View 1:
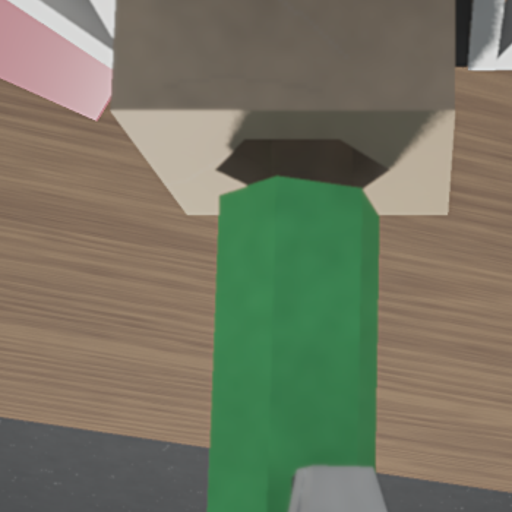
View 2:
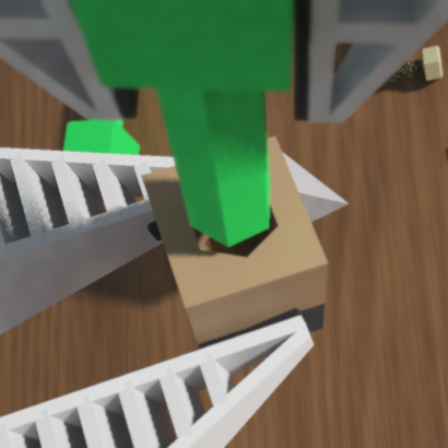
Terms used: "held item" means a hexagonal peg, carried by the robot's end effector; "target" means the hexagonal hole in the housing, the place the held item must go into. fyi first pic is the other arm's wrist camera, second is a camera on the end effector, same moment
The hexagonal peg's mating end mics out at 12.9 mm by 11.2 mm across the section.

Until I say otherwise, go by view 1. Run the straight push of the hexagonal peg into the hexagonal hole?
Not yet. Roll the hexagonal peg 21° counterclockwise, as seen from its tail end. Then guide it straight in.
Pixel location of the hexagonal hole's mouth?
(302, 170)
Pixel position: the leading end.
(301, 206)
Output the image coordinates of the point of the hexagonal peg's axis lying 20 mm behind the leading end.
(295, 460)
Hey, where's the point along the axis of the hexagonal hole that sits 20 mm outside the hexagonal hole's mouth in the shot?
(298, 422)
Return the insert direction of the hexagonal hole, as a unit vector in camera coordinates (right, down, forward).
[0.00, -0.99, 0.13]
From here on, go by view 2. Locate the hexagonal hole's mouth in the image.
(232, 218)
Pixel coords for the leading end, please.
(230, 207)
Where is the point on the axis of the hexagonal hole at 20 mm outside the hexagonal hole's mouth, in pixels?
(218, 129)
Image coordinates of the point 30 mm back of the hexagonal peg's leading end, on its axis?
(207, 50)
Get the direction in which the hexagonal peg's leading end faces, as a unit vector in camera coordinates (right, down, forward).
[-0.02, 0.32, 0.95]
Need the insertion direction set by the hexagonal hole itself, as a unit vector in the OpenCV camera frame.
[-0.01, 0.32, 0.95]
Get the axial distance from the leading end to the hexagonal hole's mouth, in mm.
2.9 mm
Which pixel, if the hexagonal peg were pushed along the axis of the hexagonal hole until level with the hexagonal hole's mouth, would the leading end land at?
(232, 218)
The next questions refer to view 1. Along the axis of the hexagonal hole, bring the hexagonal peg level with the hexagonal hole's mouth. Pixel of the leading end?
(302, 170)
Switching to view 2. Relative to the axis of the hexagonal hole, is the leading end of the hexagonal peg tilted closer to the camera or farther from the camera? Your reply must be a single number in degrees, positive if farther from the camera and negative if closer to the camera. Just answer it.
1
